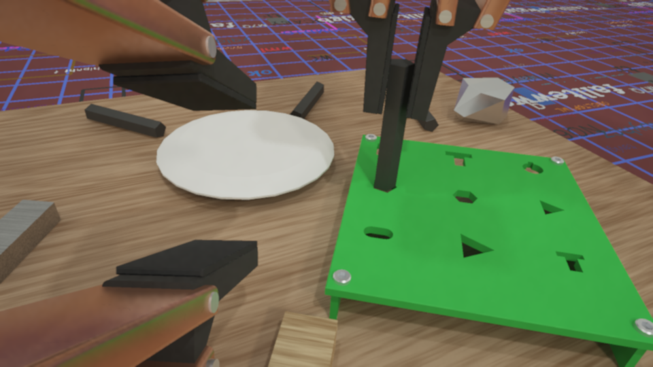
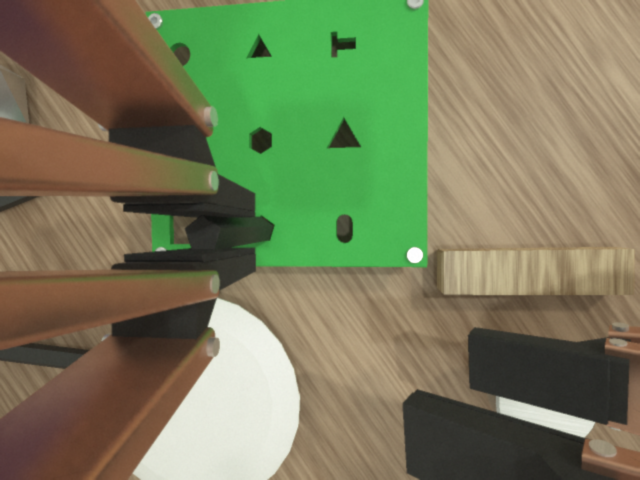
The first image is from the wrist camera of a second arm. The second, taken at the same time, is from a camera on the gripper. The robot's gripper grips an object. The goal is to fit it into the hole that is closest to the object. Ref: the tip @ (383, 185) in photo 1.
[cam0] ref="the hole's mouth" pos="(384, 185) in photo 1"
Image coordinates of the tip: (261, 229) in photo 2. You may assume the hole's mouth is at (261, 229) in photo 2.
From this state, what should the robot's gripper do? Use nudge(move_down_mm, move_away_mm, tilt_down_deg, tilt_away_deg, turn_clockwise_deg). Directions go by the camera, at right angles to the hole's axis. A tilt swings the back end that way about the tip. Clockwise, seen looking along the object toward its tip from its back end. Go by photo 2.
nudge(-0.2, -0.1, 0, 0, 0)
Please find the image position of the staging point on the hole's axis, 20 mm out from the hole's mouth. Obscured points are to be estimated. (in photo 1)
(389, 151)
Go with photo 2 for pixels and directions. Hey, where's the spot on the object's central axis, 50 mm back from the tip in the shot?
(219, 233)
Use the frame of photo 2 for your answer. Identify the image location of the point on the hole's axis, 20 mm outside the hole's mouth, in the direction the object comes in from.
(248, 230)
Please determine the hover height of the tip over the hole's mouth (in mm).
0 mm
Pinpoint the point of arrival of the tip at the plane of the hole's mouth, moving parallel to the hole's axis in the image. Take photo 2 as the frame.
(261, 229)
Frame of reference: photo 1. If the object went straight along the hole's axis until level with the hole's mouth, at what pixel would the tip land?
(383, 185)
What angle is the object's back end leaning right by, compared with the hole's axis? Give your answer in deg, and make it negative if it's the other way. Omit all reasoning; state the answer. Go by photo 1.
0
